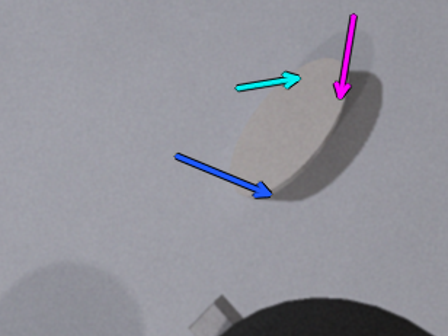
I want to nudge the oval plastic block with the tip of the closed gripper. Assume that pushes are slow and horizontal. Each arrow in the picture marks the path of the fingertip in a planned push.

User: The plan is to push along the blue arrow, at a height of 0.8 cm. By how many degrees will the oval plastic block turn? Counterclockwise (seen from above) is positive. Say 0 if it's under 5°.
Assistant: 24
